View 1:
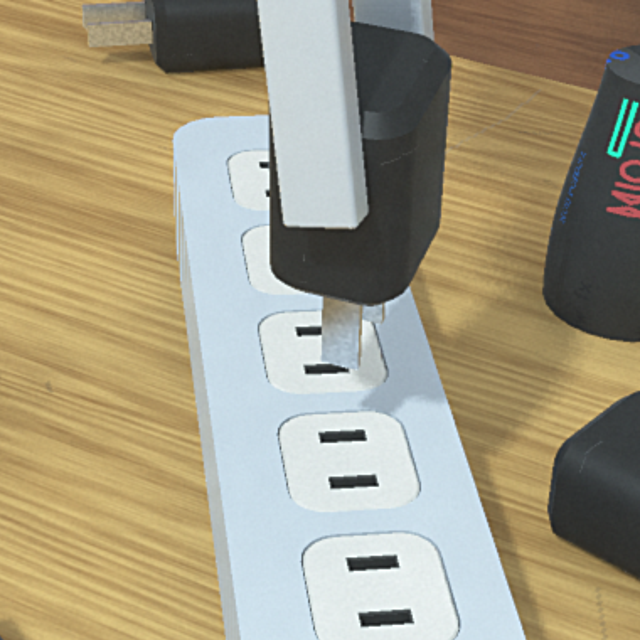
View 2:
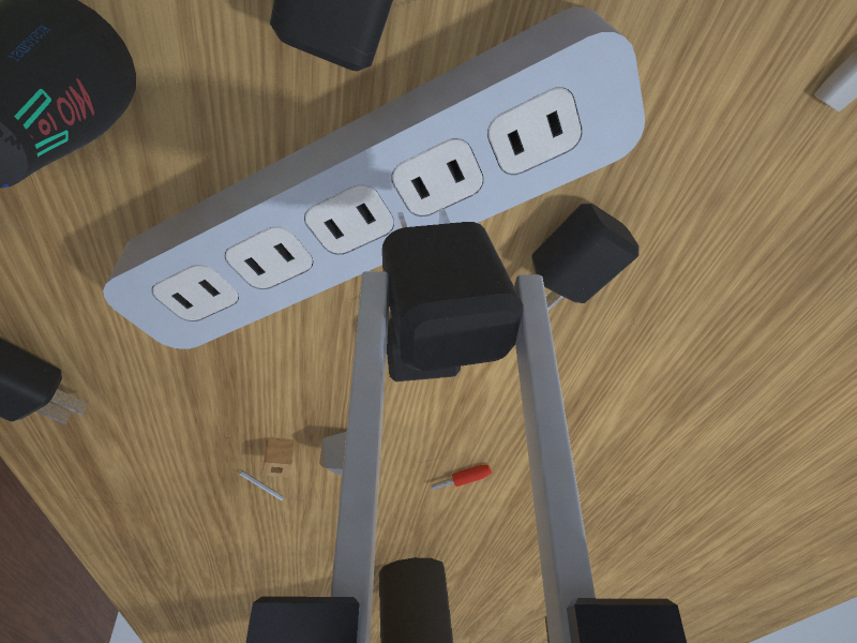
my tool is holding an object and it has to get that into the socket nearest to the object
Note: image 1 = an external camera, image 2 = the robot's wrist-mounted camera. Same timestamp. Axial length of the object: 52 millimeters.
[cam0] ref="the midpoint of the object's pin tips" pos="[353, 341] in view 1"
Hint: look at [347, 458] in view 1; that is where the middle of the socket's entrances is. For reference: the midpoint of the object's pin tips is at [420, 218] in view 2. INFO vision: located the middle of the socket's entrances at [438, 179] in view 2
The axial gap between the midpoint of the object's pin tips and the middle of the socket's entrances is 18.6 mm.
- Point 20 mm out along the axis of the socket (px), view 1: [352, 360]
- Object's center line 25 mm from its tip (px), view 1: [357, 218]
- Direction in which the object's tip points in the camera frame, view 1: [-0.02, 0.75, 0.66]
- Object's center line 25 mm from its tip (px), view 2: [438, 269]
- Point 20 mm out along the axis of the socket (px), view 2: [445, 214]
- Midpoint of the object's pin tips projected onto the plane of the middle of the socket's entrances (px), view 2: [415, 186]
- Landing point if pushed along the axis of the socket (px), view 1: [349, 431]
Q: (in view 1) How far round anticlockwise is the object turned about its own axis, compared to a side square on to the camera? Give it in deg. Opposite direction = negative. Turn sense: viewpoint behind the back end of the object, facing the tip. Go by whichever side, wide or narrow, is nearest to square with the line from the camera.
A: -17
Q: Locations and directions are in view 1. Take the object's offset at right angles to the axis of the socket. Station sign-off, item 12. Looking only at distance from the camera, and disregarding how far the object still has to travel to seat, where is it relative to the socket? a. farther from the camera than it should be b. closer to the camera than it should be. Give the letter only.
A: a
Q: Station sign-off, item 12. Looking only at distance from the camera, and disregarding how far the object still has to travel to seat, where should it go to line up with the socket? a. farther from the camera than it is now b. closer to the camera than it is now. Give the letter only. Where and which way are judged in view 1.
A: b
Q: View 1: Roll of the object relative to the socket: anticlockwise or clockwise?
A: Clockwise
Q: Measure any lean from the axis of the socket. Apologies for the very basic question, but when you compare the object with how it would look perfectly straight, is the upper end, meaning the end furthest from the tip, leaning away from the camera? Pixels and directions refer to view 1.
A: No
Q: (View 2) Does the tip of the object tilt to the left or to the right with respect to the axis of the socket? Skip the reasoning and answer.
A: Left
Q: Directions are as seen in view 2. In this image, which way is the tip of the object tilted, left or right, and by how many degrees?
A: Left, 6 degrees
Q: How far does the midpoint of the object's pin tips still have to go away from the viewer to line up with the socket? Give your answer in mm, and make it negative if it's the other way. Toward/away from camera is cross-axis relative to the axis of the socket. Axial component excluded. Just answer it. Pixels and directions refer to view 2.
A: -1
